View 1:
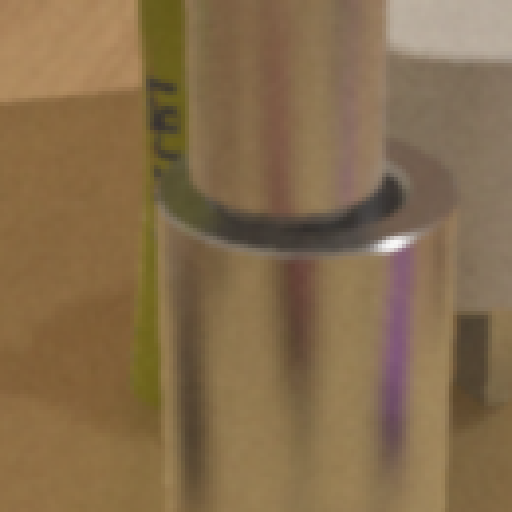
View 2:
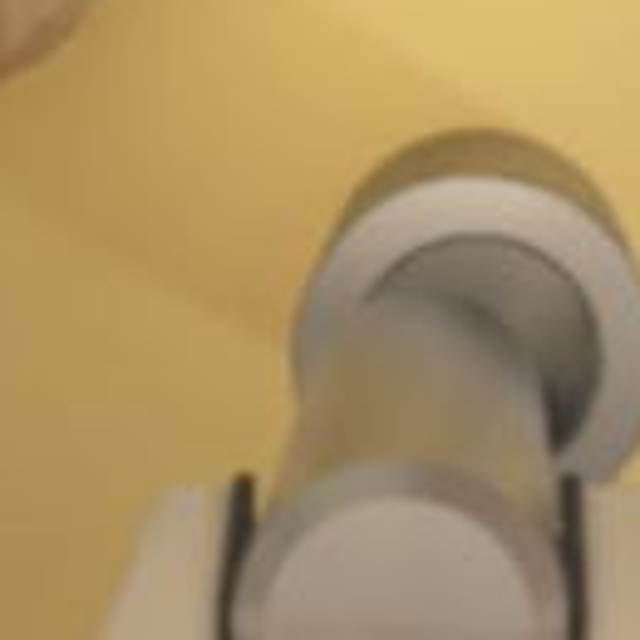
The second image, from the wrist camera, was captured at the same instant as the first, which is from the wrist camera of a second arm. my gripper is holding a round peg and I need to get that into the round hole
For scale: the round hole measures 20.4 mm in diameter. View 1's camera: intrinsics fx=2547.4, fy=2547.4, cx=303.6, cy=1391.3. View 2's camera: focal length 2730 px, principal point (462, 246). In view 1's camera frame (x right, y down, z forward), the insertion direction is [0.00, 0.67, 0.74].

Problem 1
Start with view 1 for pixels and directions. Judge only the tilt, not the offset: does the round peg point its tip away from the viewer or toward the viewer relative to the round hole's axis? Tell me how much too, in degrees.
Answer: 0 degrees
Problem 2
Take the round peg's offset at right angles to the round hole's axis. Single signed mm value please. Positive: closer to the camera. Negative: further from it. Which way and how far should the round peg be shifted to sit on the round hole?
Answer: -5.1
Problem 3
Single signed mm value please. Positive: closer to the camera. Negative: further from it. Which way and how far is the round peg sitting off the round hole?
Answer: 5.1
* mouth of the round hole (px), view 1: (306, 187)
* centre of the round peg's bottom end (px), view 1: (286, 192)
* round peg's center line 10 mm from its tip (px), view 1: (287, 90)
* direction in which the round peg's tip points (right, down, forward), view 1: [-0.01, 0.67, 0.75]
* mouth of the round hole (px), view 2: (476, 359)
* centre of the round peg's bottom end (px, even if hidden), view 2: (424, 400)
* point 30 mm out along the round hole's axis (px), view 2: (475, 425)
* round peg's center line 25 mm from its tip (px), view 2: (417, 462)
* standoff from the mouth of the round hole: 1.6 mm
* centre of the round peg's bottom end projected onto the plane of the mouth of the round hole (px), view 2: (424, 397)
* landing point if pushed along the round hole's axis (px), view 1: (286, 208)
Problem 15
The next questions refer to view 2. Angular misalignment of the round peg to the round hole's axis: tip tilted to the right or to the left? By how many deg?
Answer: 0 degrees
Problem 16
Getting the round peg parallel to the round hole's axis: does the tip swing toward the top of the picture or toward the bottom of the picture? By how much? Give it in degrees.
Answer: 0 degrees
